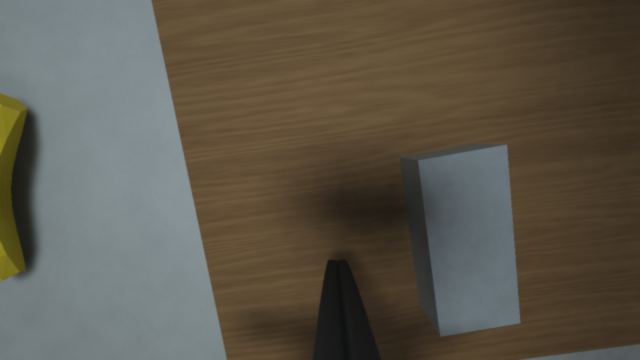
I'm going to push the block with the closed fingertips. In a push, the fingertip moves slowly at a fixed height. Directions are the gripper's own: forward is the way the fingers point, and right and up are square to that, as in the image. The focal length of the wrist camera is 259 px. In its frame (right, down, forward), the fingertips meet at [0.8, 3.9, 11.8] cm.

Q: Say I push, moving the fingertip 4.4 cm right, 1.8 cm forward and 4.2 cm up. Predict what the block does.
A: It slides, and turns clockwise by about 20° (seen from above).

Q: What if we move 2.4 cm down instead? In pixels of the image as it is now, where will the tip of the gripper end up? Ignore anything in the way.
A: [334, 297]
